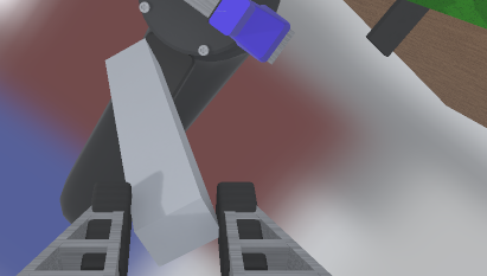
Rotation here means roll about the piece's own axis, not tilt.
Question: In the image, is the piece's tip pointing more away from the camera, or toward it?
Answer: Away
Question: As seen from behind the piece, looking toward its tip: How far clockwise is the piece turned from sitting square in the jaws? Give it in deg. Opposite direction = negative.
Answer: -27
